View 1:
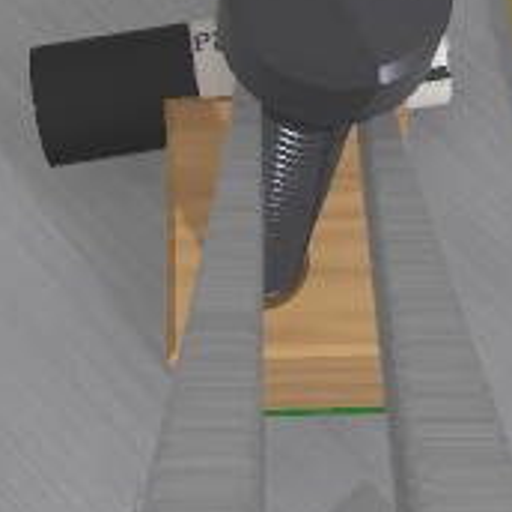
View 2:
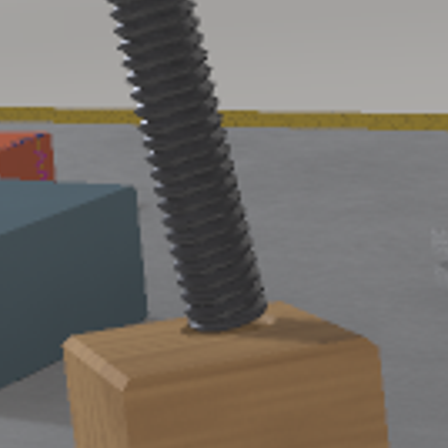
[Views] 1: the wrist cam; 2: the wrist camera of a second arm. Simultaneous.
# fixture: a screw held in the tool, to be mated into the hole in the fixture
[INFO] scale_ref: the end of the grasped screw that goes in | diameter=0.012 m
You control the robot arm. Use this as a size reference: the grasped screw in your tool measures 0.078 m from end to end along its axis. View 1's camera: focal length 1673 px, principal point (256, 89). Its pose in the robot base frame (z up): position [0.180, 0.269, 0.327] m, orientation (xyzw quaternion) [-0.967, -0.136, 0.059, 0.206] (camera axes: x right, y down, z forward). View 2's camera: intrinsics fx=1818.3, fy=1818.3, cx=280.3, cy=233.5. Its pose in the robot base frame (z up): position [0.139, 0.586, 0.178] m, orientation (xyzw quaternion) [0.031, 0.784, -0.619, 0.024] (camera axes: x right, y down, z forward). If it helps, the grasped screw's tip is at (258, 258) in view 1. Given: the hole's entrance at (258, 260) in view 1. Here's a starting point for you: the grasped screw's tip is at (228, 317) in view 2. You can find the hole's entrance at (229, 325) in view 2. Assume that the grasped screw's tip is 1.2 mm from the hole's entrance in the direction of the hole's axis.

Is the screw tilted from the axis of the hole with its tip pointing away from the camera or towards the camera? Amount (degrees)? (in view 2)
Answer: Away, 9 deg

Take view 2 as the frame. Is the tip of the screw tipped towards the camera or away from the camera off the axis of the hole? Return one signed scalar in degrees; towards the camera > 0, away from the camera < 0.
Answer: -9

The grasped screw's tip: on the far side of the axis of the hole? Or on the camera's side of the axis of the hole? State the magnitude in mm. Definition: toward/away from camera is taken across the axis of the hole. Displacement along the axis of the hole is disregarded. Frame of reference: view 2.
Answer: 0.0 mm

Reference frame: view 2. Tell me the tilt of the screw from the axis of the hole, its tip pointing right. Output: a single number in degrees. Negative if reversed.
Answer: +7

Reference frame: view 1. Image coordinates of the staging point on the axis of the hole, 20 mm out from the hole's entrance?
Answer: (250, 224)

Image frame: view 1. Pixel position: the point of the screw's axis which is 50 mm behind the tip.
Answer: (303, 102)

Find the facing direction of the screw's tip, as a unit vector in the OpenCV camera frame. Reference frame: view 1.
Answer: [-0.10, 0.44, 0.89]

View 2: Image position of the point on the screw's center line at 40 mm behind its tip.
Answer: (161, 46)

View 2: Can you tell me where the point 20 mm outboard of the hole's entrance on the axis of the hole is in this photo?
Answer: (213, 185)

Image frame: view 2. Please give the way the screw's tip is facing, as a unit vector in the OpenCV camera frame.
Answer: [0.22, 0.93, 0.30]

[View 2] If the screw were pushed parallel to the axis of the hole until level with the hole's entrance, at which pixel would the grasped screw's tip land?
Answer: (229, 325)

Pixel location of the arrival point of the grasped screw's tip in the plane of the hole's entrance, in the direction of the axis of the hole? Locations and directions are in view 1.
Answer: (259, 260)
